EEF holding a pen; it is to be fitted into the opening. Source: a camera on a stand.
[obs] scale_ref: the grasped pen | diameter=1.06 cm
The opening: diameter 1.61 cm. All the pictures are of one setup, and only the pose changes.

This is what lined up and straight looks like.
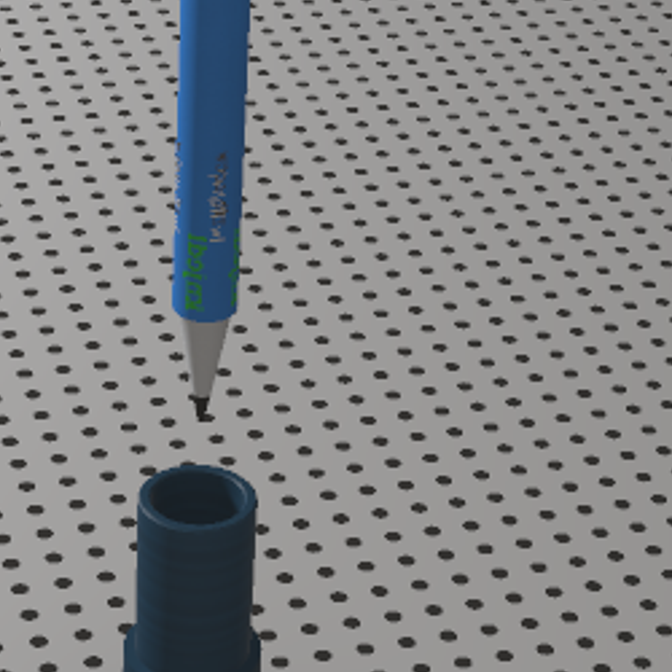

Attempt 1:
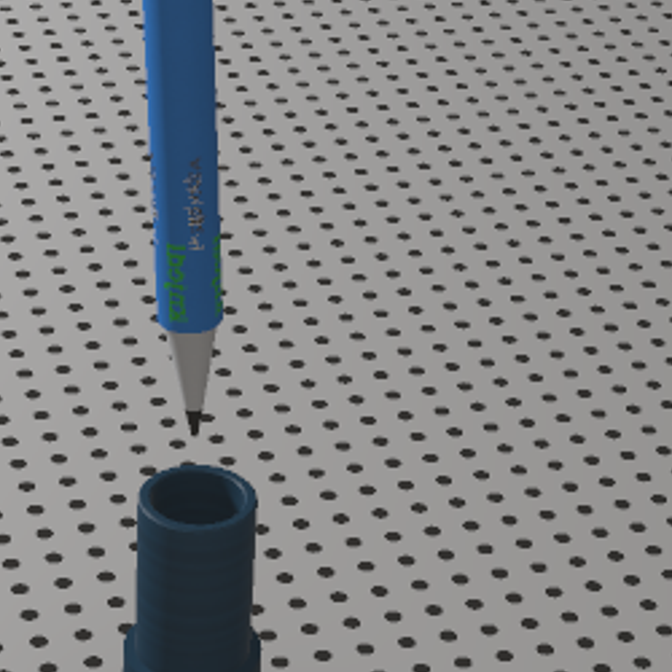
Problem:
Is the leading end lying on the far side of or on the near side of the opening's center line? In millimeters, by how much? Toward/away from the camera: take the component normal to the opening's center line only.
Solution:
Near side, 3.8 mm
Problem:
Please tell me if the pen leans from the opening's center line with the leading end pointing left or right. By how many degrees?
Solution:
Right, 4°
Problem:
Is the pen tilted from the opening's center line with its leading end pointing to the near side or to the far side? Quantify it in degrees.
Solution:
Near side, 2°

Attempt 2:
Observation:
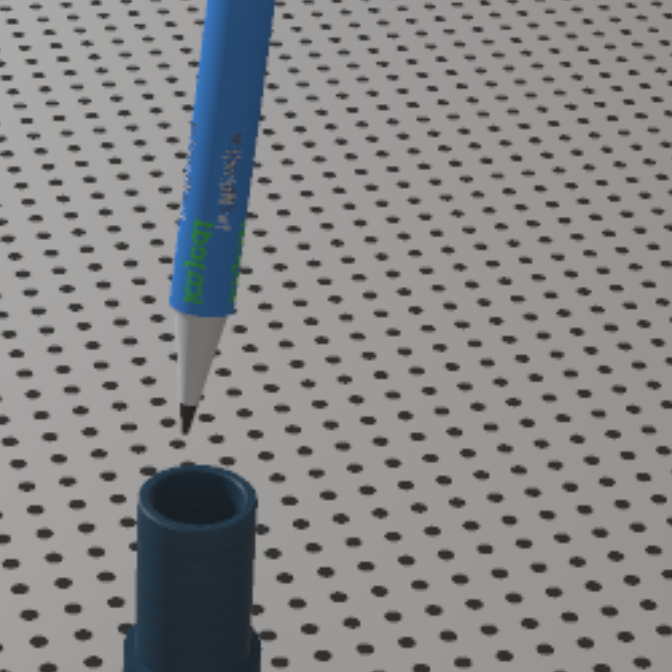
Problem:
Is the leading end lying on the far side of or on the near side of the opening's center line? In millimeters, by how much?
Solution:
Near side, 5.0 mm
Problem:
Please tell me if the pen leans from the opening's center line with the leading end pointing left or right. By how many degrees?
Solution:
Left, 5°
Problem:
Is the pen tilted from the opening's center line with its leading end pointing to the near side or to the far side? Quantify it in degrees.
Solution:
Near side, 13°

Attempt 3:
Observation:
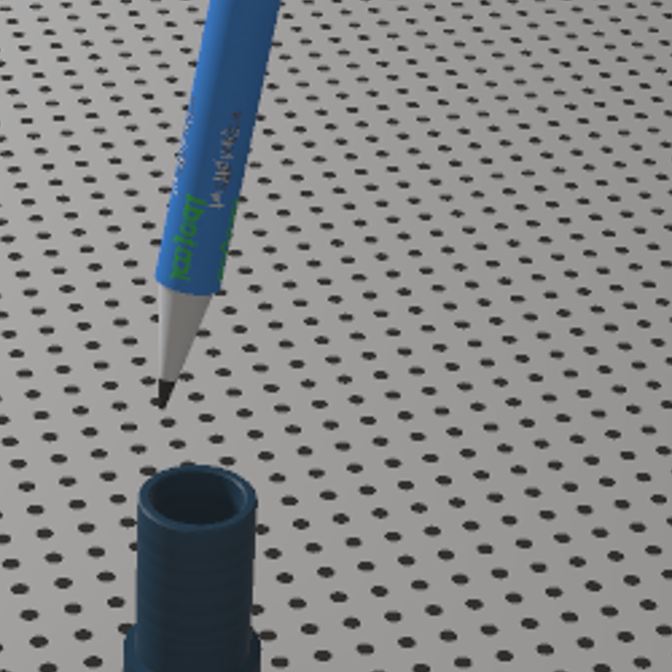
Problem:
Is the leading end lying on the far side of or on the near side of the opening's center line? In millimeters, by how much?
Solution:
Near side, 11.0 mm
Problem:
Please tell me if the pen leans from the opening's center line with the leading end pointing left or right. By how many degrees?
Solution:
Left, 9°
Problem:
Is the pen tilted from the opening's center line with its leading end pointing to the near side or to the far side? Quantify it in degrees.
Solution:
Near side, 9°

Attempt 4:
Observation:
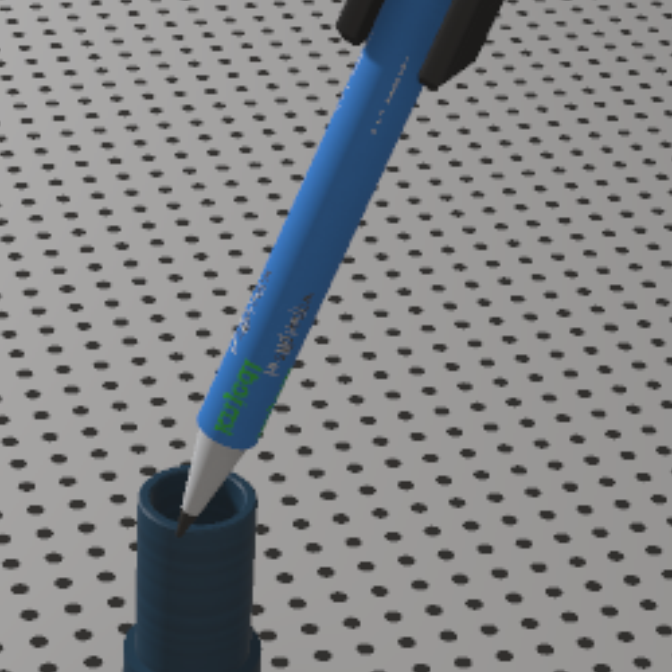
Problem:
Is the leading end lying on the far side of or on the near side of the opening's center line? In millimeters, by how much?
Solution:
Near side, 14.1 mm
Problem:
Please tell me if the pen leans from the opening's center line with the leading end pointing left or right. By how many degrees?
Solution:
Left, 19°
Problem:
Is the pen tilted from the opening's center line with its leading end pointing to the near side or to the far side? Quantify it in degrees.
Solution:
Near side, 1°

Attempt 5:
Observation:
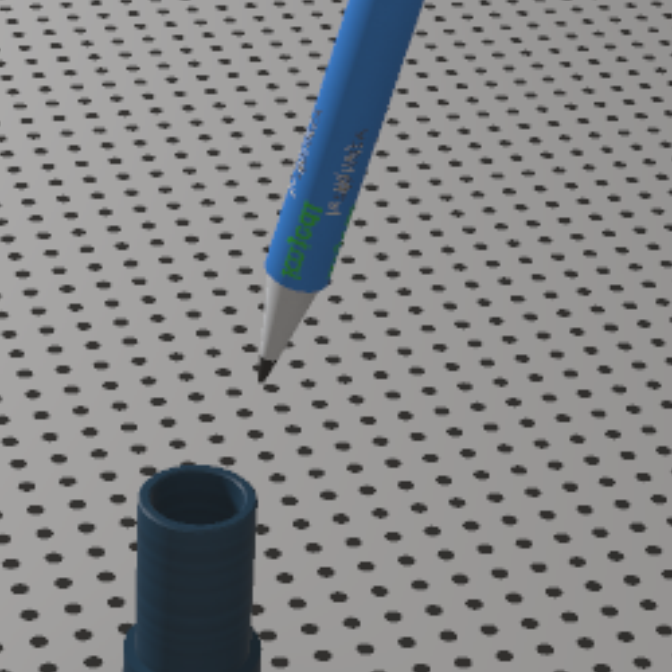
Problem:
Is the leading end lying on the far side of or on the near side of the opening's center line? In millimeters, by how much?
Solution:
Near side, 7.7 mm
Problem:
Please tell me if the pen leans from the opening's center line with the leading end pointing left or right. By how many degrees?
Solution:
Left, 12°
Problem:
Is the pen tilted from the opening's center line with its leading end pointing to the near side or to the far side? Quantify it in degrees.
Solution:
Far side, 4°

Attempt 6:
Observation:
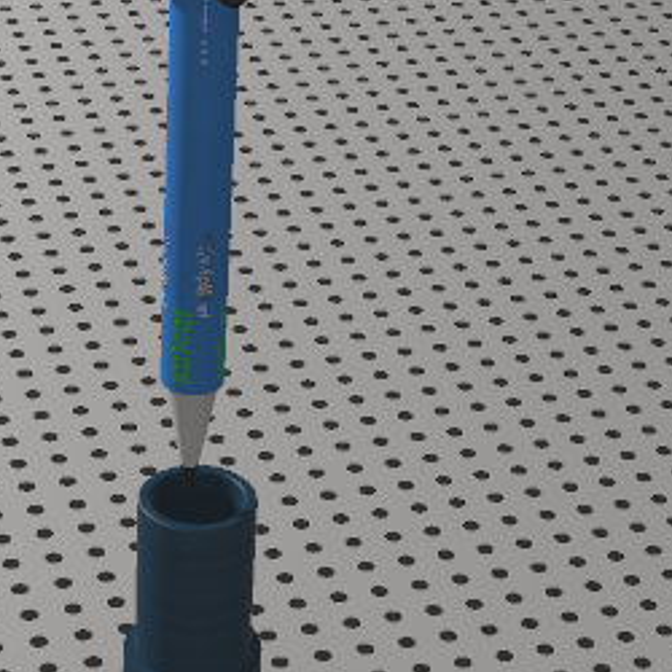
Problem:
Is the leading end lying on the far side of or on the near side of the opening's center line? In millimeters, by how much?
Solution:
Near side, 0.3 mm
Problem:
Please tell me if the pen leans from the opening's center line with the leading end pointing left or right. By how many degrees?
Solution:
0°
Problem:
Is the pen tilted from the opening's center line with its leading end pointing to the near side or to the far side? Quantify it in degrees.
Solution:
0°
